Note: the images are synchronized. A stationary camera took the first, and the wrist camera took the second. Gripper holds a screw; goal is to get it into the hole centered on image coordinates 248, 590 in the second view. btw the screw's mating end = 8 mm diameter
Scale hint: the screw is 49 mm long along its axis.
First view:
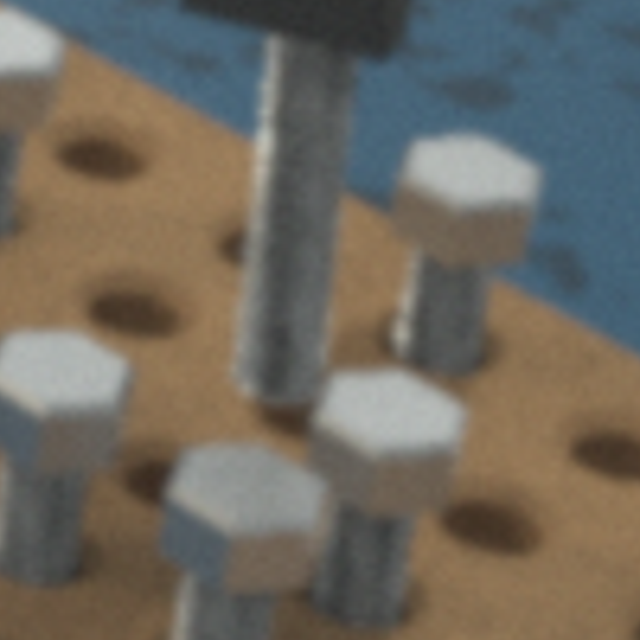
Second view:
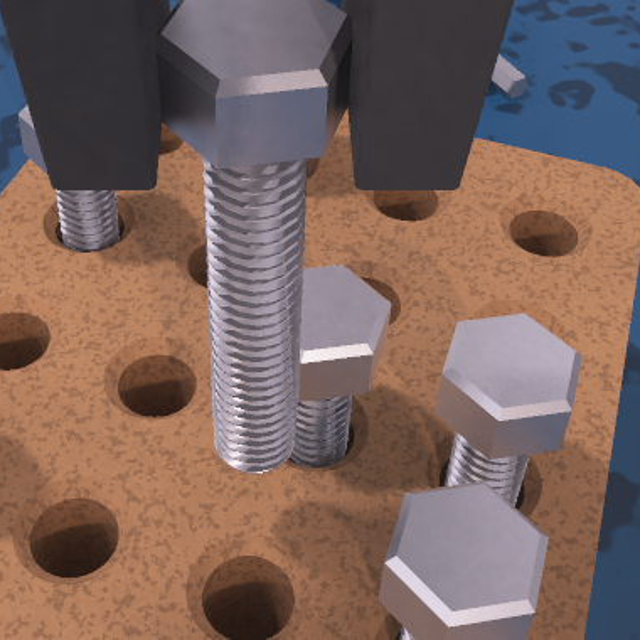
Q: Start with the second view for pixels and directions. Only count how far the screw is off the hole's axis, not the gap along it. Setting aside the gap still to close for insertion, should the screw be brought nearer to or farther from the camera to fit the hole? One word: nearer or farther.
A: nearer
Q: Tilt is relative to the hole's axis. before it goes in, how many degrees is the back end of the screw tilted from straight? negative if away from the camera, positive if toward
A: +2.9°
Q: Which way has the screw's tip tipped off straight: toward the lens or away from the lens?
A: Away from the lens, by 2.9°.
